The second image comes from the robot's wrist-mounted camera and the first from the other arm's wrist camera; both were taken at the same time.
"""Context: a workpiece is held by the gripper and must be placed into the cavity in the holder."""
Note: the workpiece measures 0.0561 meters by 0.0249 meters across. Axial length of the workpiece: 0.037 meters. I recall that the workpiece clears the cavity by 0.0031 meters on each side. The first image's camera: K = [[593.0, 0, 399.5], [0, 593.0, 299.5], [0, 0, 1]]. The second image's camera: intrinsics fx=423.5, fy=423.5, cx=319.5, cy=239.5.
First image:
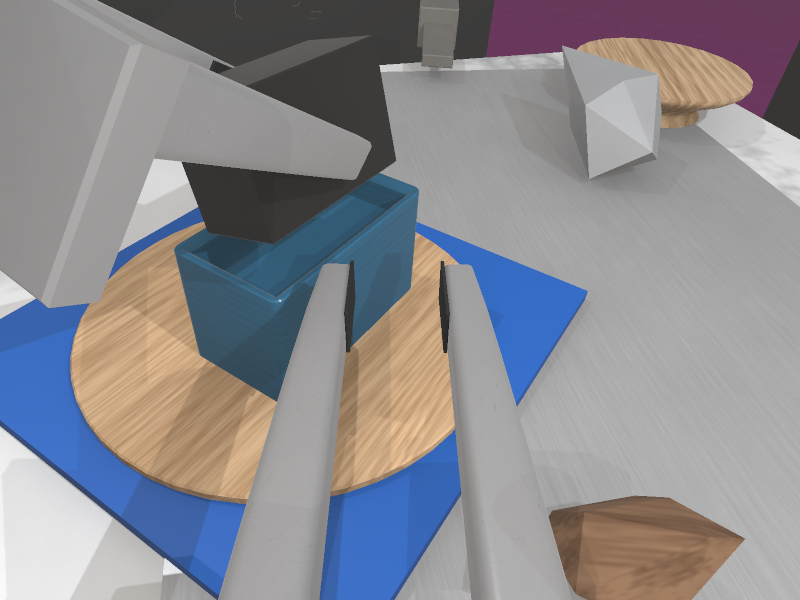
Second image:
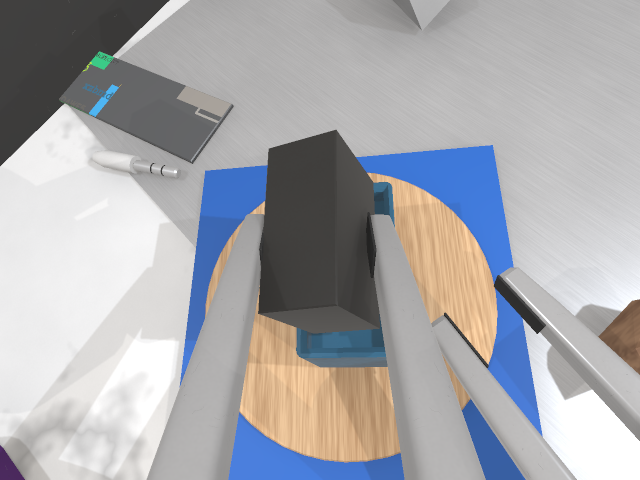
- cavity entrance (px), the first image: [306, 215]
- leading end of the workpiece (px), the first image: [309, 195]
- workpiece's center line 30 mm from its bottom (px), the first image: [280, 90]
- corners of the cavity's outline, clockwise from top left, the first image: [189, 247], [330, 160], [406, 189], [275, 291]
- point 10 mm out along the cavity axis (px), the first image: [305, 186]
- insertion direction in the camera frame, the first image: [-0.05, 0.75, 0.66]
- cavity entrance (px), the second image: [346, 264]
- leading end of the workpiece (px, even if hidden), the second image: [344, 255]
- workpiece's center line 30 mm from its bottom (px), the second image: [308, 225]
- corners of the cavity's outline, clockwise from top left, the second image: [308, 195], [383, 189], [392, 346], [305, 347]
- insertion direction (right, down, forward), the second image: [0.17, 0.36, 0.92]
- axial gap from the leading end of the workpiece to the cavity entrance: 6.4 mm
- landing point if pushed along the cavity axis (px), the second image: [346, 260]
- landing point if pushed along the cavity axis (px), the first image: [310, 214]
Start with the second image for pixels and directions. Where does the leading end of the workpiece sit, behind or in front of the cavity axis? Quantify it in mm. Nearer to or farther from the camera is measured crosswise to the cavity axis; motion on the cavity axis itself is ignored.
behind, 1.2 mm
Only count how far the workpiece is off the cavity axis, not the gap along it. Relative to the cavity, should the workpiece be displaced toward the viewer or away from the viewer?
Toward the viewer
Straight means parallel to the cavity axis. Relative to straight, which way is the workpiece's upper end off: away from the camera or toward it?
Its upper end is off away from the camera.
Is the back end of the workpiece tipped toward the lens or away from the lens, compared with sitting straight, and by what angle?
Away from the lens, 5.4°
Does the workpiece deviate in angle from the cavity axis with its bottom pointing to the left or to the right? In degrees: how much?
right, 14.6°
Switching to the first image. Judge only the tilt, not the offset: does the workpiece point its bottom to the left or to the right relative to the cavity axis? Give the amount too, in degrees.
right, 11.2°
